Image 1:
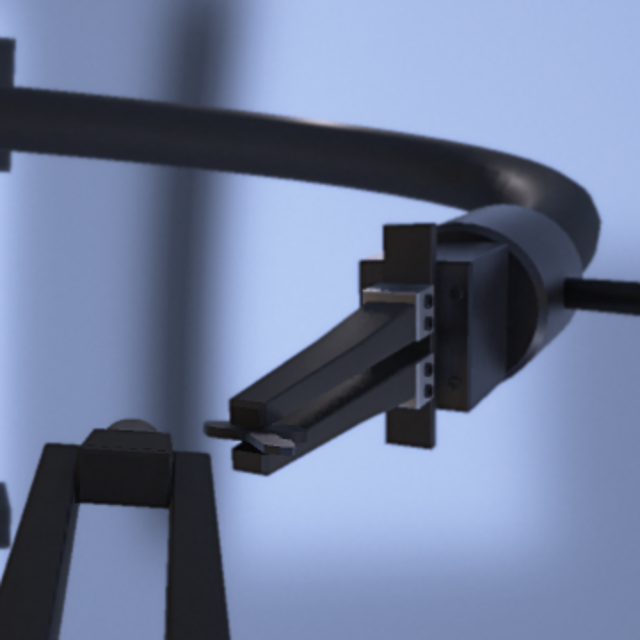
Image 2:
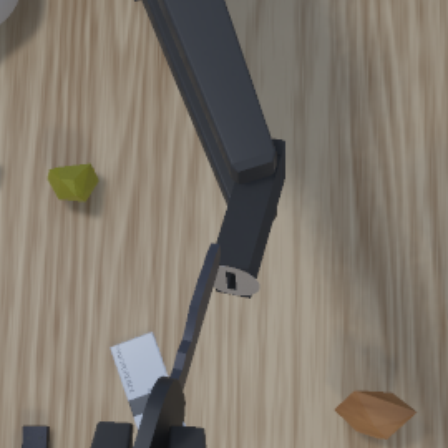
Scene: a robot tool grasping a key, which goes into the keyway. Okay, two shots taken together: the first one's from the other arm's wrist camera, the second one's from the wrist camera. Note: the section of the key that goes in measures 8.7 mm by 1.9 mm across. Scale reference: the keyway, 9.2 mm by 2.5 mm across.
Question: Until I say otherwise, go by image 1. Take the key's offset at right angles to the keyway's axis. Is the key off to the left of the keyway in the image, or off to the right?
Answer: It's off to the right.

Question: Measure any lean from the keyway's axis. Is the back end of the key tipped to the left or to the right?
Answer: left

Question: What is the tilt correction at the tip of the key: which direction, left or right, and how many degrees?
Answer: Left, 2.9°

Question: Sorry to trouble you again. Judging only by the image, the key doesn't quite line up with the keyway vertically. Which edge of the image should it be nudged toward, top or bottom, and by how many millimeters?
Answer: Top, 0.8 mm
